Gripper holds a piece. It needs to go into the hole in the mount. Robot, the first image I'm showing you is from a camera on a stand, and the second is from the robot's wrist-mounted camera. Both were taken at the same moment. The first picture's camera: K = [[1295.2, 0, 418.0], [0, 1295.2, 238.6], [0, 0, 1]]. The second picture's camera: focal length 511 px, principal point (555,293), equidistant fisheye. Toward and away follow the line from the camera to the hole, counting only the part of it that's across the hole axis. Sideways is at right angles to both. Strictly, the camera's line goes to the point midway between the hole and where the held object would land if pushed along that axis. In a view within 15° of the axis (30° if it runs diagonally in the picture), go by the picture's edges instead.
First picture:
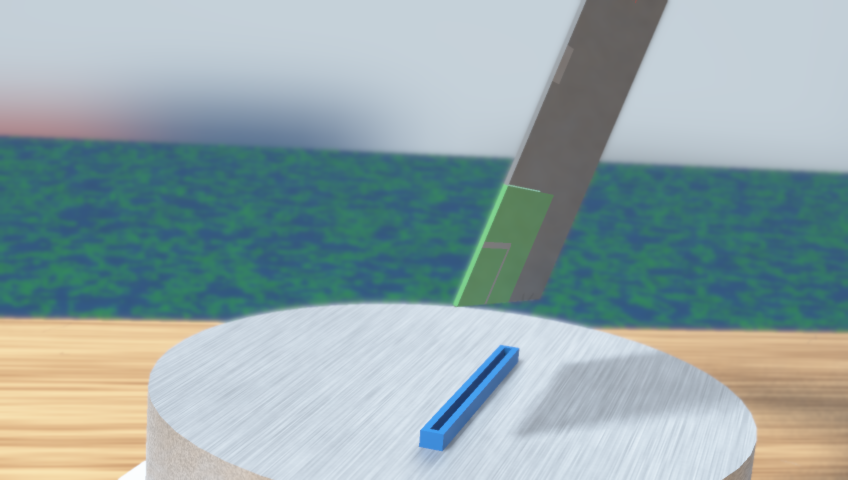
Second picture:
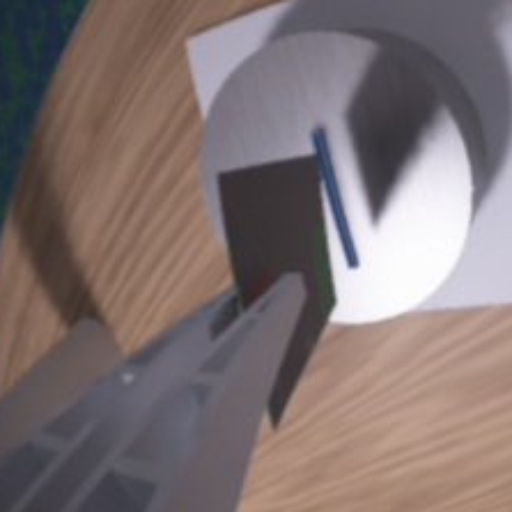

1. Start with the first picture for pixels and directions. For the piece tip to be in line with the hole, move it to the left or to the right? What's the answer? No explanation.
left
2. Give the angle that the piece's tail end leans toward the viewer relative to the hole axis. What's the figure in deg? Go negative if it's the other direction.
-6
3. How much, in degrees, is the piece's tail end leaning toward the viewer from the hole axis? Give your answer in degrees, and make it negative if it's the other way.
-6
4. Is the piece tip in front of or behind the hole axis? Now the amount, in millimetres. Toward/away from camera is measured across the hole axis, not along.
4.5 mm in front
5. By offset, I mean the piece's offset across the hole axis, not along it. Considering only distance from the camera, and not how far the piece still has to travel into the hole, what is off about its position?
It is too close to the camera
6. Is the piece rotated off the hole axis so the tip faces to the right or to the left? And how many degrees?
18° left
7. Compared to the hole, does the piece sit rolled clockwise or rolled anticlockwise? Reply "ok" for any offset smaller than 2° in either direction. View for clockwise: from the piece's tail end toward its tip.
clockwise
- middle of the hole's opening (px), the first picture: (474,384)
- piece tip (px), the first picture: (500,302)
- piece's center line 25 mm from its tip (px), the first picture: (551,182)
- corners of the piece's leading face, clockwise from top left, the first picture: (454,305), (534,298), (538,300), (459,307)
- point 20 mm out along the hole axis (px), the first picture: (483,287)
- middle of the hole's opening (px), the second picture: (333,203)
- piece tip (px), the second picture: (325,229)
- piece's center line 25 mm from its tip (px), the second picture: (309,244)
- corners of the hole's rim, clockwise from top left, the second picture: (314,137), (317,136), (353,265), (349,265)
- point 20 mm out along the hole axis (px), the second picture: (310,223)
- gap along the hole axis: 18.6 mm
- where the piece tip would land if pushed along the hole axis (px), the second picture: (345,210)
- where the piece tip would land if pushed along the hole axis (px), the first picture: (491,394)
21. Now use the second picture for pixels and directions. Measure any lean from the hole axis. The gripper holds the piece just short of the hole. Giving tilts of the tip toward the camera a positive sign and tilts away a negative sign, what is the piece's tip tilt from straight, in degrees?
-19°
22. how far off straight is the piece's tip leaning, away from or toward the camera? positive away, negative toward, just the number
+19°
